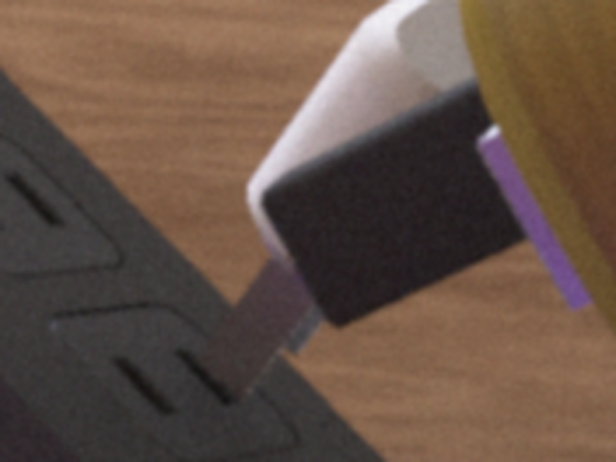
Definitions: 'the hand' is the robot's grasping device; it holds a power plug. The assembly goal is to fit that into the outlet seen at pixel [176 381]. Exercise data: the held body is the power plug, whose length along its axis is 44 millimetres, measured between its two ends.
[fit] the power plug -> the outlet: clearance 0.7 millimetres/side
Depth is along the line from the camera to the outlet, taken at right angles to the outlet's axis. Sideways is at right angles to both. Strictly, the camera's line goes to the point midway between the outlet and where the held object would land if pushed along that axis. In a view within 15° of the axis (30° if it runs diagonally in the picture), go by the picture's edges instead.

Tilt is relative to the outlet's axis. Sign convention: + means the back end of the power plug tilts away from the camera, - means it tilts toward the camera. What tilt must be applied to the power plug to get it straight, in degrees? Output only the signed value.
+11
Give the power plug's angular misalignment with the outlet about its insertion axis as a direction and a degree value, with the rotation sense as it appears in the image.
anticlockwise 12 deg
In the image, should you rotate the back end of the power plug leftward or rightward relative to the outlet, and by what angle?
Rightward, 2°
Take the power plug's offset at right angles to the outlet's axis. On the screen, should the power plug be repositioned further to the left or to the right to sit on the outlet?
It should be repositioned further to the left.
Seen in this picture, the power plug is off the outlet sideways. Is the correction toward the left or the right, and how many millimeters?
Toward the left, 4.2 mm
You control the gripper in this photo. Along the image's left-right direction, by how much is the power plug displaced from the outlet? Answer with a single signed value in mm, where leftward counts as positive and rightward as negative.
-4.2 mm
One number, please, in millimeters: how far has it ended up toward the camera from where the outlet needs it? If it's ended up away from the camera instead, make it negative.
-9.7 mm
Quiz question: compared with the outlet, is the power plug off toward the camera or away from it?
Away from it
